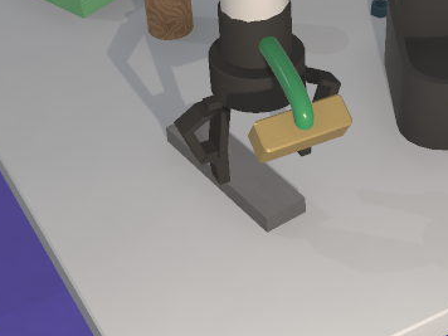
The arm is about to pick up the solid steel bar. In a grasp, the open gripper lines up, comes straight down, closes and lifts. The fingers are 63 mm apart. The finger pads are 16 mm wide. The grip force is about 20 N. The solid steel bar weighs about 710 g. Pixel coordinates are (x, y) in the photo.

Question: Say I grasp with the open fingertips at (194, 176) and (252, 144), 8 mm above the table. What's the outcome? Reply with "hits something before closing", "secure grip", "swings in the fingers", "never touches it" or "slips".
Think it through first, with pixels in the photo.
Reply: Way in: clear.
The fingers overlap it by 8 mm from their tips.
Width at the pads: 39 mm
Once gripped, the pads press on it head-on.
Weight: about 710 g
Center of mass: (233, 168), 14 mm horizontally from the middle of where it's gripped
The pads can hold that.
Answer: secure grip
